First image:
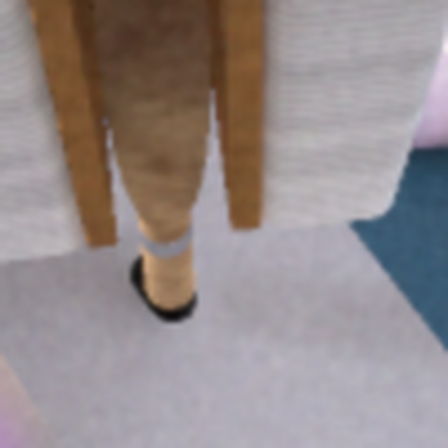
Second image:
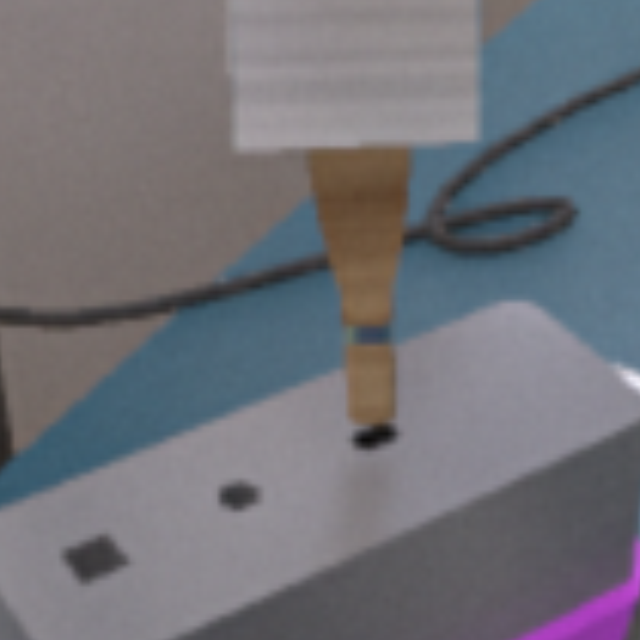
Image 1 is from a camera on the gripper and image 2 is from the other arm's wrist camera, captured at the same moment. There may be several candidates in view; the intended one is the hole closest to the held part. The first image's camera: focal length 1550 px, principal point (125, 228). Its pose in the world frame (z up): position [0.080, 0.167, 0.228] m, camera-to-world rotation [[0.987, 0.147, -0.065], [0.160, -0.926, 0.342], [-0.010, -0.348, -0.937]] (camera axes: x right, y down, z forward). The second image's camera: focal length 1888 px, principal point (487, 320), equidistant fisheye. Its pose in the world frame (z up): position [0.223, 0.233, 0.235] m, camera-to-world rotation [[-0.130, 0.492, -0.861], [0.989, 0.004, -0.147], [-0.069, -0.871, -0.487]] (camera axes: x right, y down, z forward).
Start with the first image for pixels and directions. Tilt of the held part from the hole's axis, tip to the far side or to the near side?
far side

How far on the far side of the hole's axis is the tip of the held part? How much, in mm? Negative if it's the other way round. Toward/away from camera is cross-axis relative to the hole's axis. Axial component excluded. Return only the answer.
-0.1

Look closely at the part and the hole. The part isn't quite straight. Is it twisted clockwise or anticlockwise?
clockwise

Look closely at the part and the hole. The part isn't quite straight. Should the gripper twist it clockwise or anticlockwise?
anticlockwise

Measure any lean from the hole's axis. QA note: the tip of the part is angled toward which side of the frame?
Right

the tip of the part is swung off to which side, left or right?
right
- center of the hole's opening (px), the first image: (163, 287)
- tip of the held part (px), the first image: (168, 273)
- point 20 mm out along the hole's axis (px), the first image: (220, 127)
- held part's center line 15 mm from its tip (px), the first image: (159, 163)
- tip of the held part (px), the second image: (373, 416)
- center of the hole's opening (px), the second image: (374, 436)
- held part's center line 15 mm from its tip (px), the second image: (364, 270)
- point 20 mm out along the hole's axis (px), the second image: (371, 261)
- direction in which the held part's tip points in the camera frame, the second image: [0.02, 0.89, 0.45]
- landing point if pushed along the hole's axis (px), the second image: (373, 436)
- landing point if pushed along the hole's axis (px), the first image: (162, 289)
